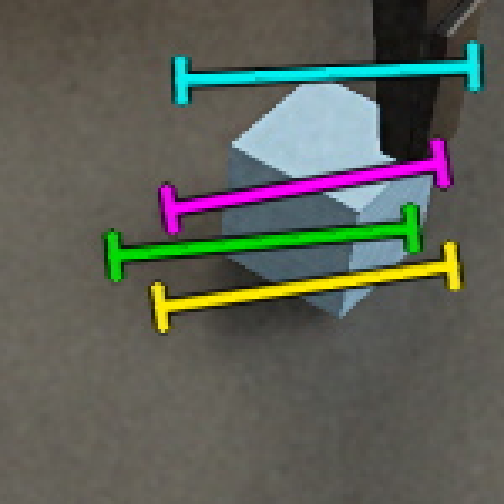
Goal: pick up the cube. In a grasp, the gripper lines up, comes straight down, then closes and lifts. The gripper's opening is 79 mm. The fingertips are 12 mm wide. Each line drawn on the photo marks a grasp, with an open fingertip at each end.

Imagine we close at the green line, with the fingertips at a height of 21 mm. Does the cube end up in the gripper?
No.
